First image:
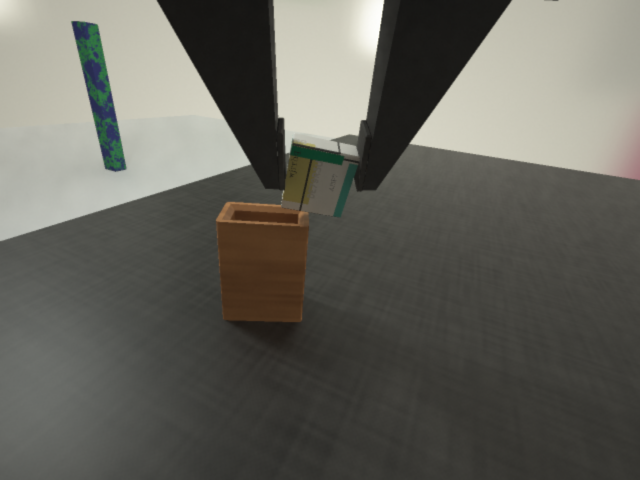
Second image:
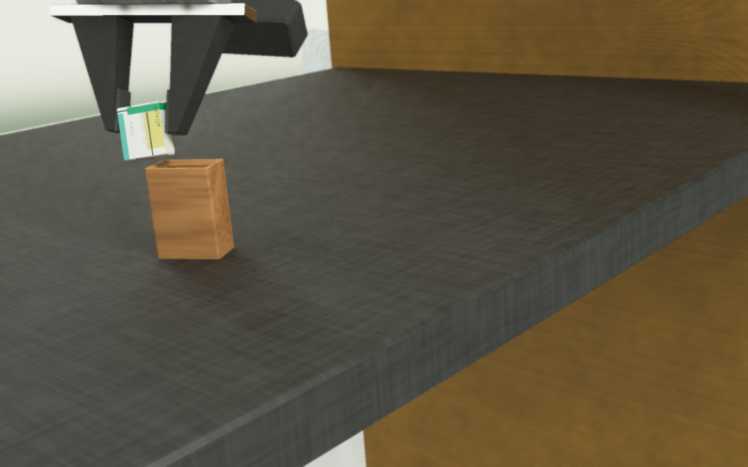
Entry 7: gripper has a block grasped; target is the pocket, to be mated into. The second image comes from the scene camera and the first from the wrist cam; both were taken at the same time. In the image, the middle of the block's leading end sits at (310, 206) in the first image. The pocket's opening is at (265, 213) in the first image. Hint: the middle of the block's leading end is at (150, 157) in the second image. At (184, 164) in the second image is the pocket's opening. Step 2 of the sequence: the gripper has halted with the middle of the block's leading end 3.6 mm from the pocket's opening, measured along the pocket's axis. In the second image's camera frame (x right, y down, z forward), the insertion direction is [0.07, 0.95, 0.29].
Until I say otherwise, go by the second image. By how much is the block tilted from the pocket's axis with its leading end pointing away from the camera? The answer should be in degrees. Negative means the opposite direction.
-15

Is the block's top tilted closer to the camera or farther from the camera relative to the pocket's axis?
farther

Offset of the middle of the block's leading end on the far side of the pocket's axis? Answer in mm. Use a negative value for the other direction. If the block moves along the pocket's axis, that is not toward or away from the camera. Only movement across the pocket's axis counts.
7.3

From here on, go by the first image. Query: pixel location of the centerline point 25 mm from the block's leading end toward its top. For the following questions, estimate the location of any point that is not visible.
(325, 146)

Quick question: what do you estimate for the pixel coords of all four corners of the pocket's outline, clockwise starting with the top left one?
(234, 205), (298, 209), (298, 221), (228, 217)

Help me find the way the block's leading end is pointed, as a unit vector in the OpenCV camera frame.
[-0.22, 0.74, 0.63]

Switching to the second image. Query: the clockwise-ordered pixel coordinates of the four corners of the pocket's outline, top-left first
(154, 167), (166, 161), (213, 160), (203, 166)

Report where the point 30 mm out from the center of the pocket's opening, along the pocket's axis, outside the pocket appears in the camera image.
(175, 102)

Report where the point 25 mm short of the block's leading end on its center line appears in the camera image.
(142, 106)

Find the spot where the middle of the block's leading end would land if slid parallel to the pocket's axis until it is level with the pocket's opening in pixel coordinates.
(151, 164)

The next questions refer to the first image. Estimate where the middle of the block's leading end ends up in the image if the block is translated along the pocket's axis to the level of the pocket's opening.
(310, 215)

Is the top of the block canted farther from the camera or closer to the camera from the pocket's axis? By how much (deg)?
closer, 13°

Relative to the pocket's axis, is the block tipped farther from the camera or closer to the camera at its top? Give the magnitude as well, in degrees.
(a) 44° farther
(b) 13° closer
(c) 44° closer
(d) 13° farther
b
